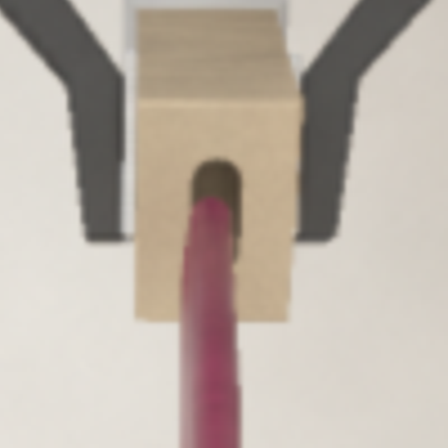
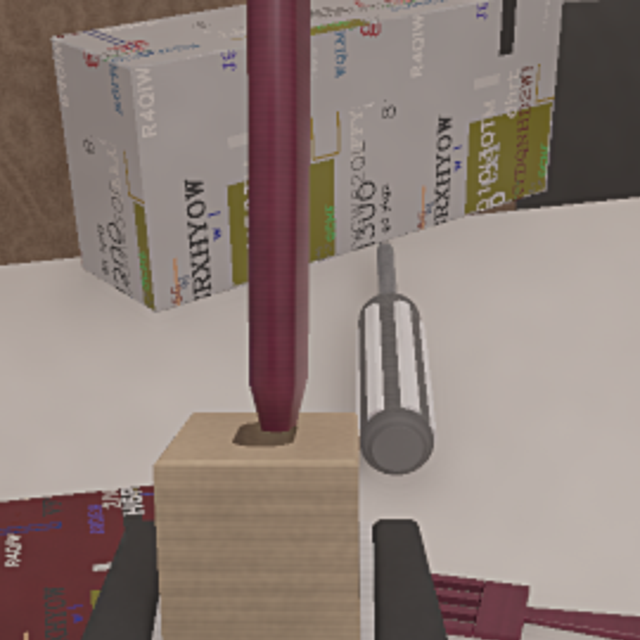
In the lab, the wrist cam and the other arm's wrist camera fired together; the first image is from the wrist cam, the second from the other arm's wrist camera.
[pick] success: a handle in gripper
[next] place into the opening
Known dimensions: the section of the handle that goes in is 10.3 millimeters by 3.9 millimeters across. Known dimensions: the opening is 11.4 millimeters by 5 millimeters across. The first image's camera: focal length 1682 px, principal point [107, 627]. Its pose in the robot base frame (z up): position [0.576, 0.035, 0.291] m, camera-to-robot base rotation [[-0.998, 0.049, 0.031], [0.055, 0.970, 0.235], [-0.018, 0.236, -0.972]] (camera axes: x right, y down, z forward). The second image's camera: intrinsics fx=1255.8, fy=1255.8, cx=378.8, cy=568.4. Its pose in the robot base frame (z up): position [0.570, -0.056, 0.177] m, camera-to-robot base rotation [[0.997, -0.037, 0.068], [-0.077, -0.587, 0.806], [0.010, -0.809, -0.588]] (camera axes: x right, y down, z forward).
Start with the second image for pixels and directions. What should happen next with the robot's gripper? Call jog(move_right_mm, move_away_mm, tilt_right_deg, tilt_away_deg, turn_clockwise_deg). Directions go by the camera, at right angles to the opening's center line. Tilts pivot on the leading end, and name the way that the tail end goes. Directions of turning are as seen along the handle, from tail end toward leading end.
jog(-1.1, -1.5, -1, -2, -6)
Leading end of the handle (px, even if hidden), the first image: [204, 233]
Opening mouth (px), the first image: [215, 216]
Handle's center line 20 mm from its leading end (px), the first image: [206, 322]
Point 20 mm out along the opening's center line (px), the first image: [224, 296]
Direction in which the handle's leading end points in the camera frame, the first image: [0.04, -0.58, 0.82]
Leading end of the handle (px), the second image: [279, 426]
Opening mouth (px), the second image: [265, 433]
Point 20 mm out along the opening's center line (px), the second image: [258, 181]
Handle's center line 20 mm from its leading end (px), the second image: [279, 177]
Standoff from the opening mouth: 0 mm
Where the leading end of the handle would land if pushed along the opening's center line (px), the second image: [279, 430]
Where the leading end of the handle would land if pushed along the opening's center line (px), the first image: [204, 232]
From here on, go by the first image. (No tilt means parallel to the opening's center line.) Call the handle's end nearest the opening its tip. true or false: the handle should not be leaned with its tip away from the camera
false
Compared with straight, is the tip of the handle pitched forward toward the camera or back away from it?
The tip is pitched forward toward the camera.
